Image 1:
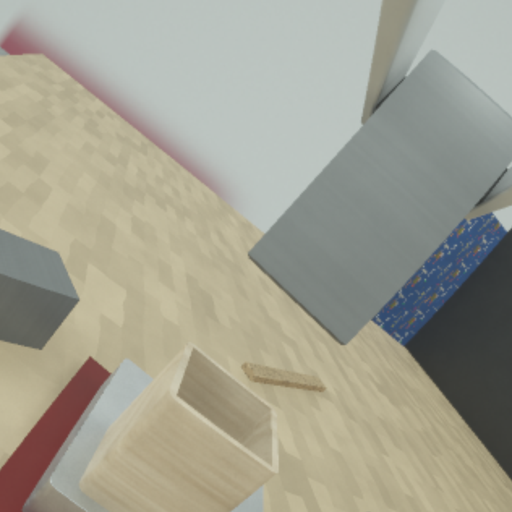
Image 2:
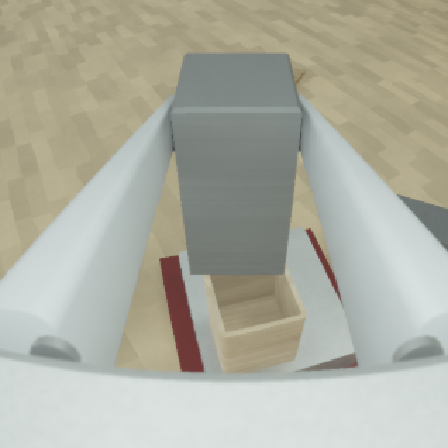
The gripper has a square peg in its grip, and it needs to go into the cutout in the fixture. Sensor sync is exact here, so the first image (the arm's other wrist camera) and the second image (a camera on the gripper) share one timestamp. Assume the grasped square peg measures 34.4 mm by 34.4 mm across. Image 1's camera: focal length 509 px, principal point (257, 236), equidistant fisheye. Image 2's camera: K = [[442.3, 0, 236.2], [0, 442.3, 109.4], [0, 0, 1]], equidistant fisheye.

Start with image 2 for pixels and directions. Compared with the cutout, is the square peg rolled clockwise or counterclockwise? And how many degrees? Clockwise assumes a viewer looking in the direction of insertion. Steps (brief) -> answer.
Across its tip, its midline runs from (196, 241) to (278, 241)
Matched to the cutout, that would run from (197, 249) to (276, 233)
So it's rolled about 15° clockwise
So: clockwise, 15°
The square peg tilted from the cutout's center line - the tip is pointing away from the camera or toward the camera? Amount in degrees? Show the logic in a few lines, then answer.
If it were straight, the square peg would be seen about 40° from end-on
It's seen about 40° from end-on
Its back end leans 40 - 40 = 0°
So: 0°
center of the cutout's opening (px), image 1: (229, 403)
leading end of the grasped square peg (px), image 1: (301, 294)
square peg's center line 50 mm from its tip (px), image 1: (419, 164)
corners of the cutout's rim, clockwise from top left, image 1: (193, 346), (271, 408), (272, 466), (176, 395)
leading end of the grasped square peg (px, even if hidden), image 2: (237, 241)
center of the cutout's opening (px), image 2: (253, 292)
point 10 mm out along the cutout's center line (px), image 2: (253, 280)
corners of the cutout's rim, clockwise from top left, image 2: (208, 271), (277, 256), (301, 314), (225, 332)
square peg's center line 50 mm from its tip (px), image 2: (236, 141)
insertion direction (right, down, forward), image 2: [0.00, 0.83, 0.55]
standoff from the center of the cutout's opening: 40.6 mm
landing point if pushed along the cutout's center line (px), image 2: (237, 296)
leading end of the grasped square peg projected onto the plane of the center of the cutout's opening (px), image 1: (210, 388)
